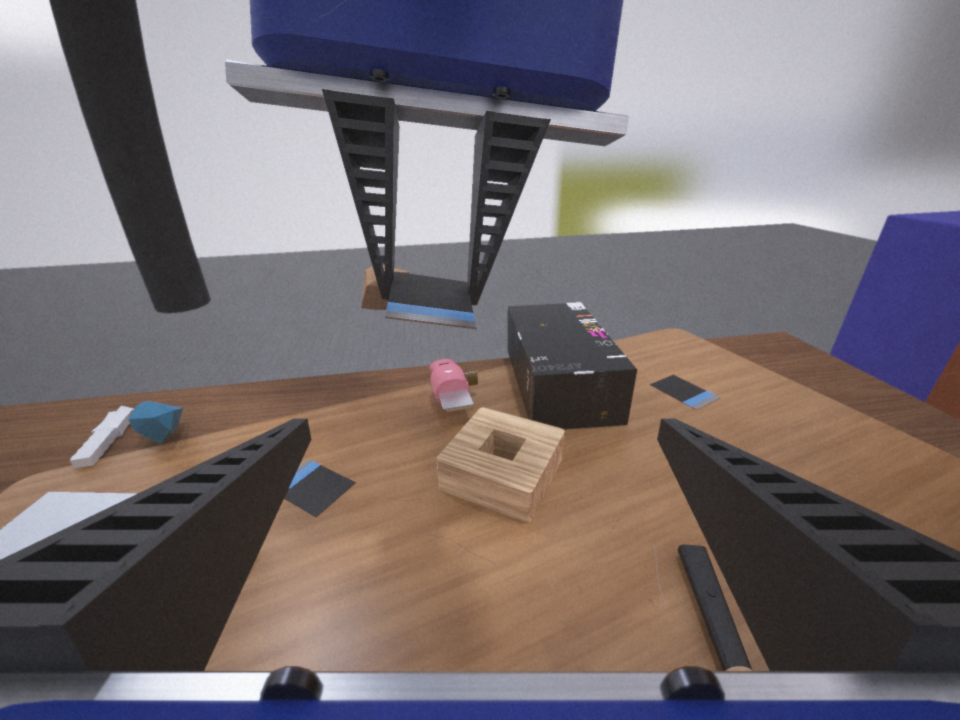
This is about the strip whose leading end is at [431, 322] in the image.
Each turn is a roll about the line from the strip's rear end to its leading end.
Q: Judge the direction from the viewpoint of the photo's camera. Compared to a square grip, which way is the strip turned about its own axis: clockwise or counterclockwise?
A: Clockwise
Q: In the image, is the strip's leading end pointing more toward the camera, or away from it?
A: Toward
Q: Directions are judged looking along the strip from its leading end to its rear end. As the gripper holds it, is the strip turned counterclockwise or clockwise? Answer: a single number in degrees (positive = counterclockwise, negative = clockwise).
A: -4
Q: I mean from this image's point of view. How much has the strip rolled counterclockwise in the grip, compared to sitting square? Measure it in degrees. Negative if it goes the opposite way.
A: -4
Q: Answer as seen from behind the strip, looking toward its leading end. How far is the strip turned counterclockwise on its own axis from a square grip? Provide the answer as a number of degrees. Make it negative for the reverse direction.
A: 4
